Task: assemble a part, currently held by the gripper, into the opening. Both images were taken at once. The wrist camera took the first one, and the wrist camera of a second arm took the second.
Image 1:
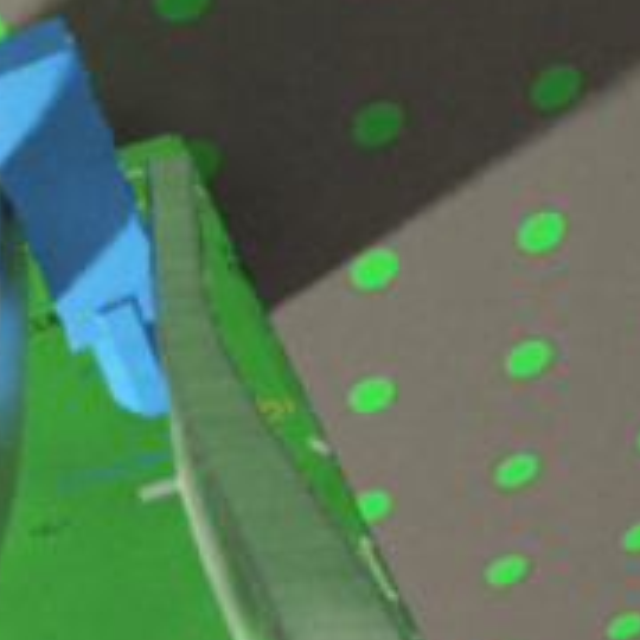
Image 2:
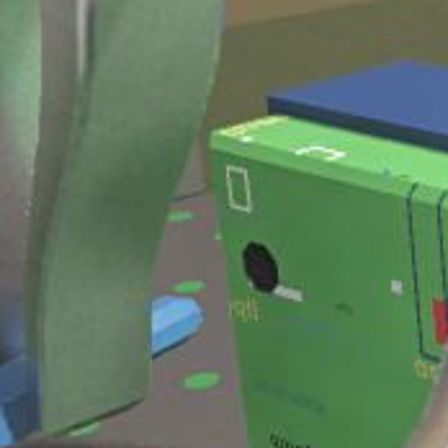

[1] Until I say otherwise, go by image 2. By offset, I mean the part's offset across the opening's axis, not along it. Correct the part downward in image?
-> No
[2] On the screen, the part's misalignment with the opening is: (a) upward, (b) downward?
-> (b) downward
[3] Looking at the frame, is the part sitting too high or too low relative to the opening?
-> Too low
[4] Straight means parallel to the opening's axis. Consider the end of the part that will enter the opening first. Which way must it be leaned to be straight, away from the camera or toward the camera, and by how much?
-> Toward the camera, 4.7°
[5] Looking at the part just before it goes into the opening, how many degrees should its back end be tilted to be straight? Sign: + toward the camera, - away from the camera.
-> -4.7°
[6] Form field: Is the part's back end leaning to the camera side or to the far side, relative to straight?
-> The back end leans 4.7° to the camera side.
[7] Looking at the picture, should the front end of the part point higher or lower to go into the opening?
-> lower
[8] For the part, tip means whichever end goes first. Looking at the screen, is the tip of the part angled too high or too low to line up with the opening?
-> Too high
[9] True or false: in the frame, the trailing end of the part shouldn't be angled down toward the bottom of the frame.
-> True
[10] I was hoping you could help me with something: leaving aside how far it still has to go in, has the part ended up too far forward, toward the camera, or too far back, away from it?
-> forward
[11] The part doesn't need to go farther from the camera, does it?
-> Yes, it does.
